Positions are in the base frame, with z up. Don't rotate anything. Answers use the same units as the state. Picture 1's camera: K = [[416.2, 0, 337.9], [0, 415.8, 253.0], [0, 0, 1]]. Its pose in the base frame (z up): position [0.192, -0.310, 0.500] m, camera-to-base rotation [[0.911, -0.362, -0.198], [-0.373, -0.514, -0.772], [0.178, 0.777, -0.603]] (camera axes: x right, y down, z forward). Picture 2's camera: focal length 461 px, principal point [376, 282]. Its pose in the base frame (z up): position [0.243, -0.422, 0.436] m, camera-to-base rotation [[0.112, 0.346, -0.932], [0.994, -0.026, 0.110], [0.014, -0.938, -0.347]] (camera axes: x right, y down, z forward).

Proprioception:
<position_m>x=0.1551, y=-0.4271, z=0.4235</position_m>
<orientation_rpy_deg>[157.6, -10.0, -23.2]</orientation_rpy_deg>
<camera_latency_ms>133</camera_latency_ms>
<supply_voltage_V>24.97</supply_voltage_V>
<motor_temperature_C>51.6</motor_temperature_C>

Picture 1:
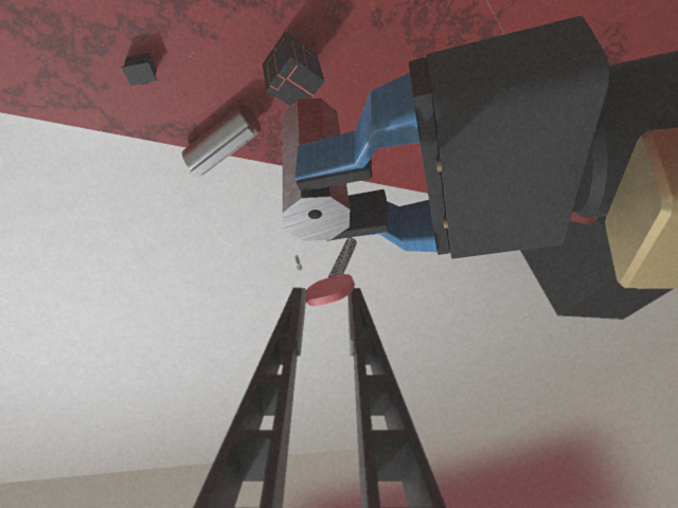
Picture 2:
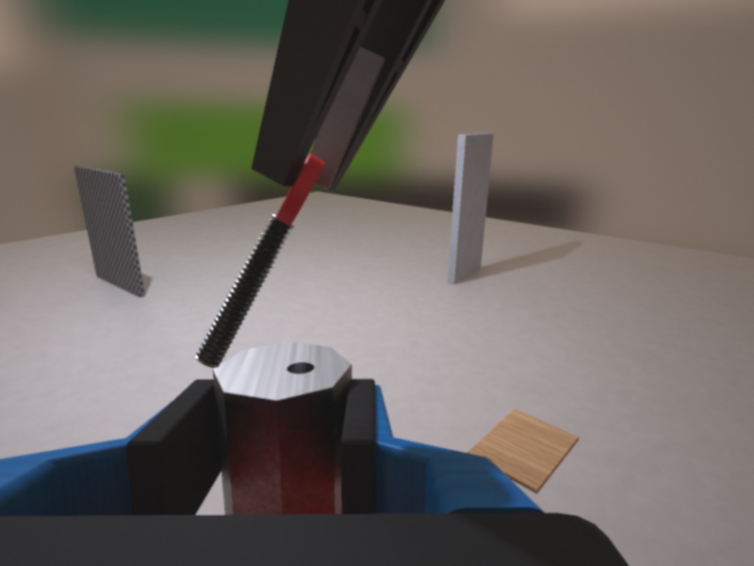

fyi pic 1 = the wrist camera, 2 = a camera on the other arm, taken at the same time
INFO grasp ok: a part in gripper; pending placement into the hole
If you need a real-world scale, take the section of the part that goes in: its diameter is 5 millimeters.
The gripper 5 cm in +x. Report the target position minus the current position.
x=0.0500, y=0.0000, z=0.0000

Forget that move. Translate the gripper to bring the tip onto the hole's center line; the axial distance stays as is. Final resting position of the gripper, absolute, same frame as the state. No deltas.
x=0.1464, y=-0.4104, z=0.4225
